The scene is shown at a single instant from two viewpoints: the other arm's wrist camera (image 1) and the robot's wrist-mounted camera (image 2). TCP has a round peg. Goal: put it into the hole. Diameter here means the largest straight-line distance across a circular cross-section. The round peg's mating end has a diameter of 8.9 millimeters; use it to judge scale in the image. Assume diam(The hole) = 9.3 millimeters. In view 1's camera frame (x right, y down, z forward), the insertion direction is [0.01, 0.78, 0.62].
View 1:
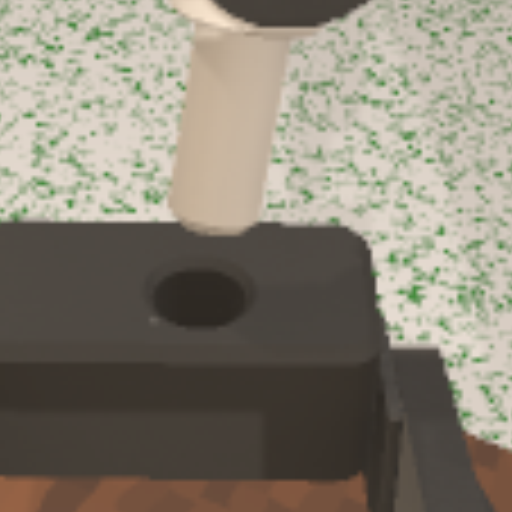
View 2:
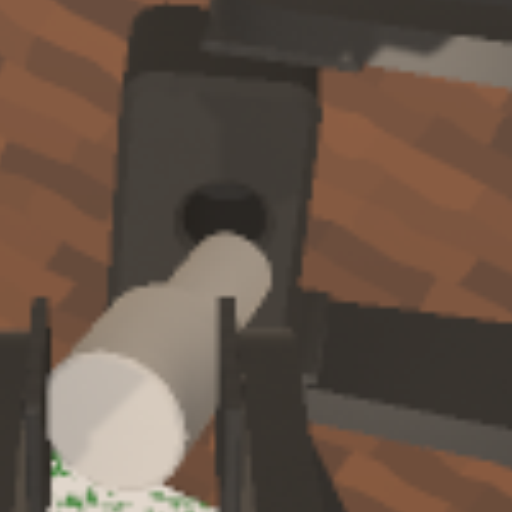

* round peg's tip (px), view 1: (210, 223)
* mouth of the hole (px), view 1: (199, 291)
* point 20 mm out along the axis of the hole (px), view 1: (203, 124)
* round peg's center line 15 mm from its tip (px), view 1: (236, 72)
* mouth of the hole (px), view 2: (224, 224)
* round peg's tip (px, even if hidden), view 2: (234, 267)
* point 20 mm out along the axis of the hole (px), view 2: (219, 333)
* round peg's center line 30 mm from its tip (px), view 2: (133, 395)
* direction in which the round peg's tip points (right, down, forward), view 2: [0.40, -0.35, 0.85]
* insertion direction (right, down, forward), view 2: [0.11, -0.52, 0.84]
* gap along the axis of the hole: 9.4 mm
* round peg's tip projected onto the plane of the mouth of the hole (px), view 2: (236, 218)
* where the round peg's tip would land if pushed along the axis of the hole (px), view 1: (208, 299)
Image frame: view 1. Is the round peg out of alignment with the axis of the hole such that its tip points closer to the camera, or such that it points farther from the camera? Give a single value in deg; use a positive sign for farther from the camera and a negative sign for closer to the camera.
-18
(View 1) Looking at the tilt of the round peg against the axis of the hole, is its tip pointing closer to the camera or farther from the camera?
closer
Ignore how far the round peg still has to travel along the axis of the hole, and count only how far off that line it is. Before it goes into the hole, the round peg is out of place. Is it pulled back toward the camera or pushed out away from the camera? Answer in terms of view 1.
Pulled back
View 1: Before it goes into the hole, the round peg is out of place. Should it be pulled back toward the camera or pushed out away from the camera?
Pushed out
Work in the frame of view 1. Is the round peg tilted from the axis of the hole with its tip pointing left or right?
left
